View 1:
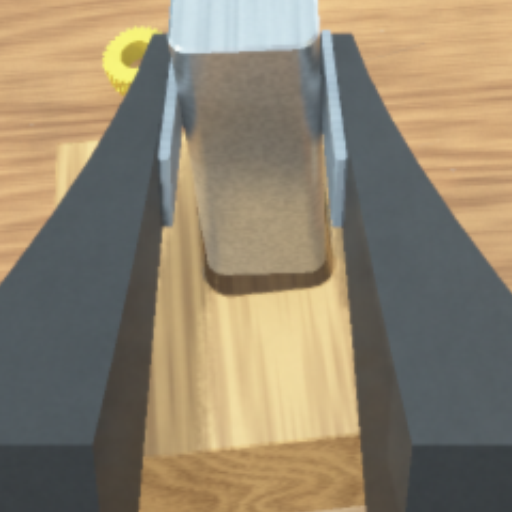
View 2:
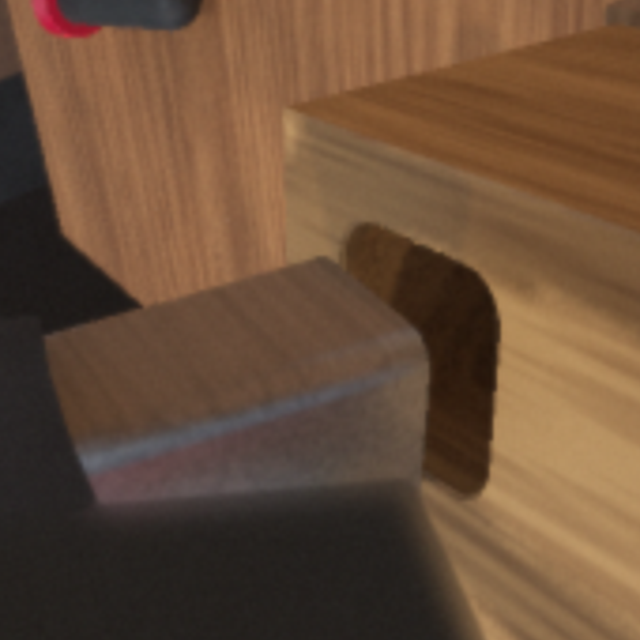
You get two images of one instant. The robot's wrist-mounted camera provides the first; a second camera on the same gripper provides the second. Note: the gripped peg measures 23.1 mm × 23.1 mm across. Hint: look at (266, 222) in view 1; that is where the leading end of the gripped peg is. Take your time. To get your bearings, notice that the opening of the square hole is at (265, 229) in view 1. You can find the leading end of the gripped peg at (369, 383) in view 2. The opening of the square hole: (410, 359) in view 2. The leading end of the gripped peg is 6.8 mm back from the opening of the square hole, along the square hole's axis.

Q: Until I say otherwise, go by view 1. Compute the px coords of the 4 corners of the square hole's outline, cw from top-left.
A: (197, 179), (319, 167), (338, 283), (206, 297)
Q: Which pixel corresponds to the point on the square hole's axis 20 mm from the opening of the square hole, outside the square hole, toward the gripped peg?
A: (264, 181)
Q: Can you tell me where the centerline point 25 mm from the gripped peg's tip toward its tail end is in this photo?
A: (258, 148)
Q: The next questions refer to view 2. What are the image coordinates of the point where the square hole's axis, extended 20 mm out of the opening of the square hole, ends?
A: (254, 411)
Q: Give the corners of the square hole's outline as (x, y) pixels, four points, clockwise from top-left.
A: (341, 212), (500, 283), (483, 513), (341, 418)
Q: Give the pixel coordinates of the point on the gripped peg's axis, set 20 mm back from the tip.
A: (199, 437)
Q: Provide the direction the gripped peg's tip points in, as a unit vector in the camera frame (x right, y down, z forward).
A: [0.93, -0.30, 0.19]
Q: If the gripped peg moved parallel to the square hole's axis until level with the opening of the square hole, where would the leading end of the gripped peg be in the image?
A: (421, 365)
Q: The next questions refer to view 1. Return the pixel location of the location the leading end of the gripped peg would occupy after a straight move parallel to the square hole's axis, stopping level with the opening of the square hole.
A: (266, 238)
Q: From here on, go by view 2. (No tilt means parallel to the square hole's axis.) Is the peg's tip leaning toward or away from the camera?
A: It's leaning toward the camera.
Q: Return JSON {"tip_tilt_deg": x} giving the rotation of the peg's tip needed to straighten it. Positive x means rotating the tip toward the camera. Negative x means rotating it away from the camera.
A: {"tip_tilt_deg": -6}
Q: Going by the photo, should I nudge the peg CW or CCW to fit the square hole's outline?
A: Nudge it 6° CCW.
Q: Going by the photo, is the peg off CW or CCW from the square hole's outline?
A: It's off 6° CW.
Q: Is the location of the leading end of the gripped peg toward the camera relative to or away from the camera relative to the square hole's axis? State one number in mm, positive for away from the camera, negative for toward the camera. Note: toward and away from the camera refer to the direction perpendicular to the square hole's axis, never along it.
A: -2
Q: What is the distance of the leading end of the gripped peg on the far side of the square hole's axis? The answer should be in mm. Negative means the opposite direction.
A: -2
